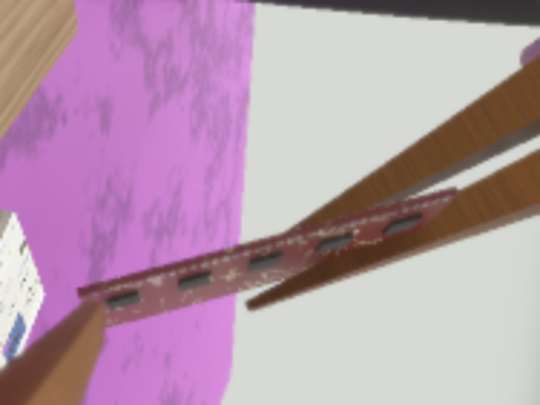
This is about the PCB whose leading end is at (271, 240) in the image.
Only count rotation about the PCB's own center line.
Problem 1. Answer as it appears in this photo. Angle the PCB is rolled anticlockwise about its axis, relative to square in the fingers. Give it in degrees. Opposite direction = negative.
-11

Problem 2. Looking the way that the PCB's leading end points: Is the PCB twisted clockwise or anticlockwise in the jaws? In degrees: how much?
Anticlockwise, 11°
